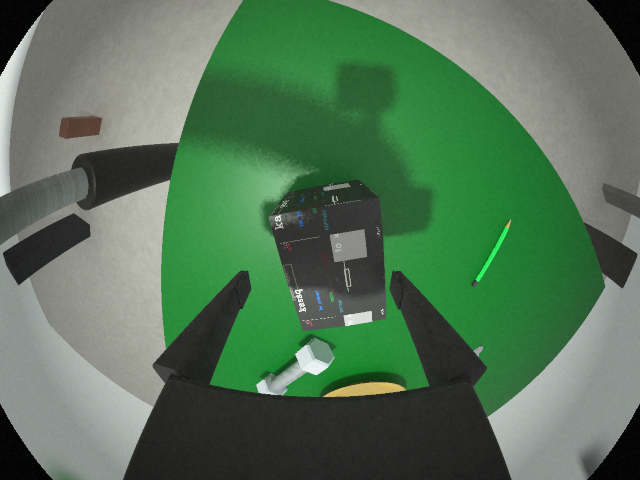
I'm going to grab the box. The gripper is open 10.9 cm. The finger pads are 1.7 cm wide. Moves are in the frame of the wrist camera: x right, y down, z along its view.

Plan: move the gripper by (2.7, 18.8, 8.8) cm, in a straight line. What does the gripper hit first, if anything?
Nothing

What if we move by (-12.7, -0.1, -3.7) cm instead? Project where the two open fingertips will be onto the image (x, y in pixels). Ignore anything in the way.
(108, 275) and (206, 287)

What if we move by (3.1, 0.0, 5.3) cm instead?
(296, 271) and (403, 270)

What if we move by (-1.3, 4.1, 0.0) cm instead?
(238, 327) and (372, 330)

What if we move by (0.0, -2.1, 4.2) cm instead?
(263, 250) and (377, 250)

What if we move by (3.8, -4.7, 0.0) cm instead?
(297, 218) and (433, 220)

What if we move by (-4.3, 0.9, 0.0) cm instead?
(202, 287) and (334, 292)

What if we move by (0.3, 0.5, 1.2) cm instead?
(257, 283) and (388, 283)

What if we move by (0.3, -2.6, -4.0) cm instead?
(233, 248) and (417, 248)
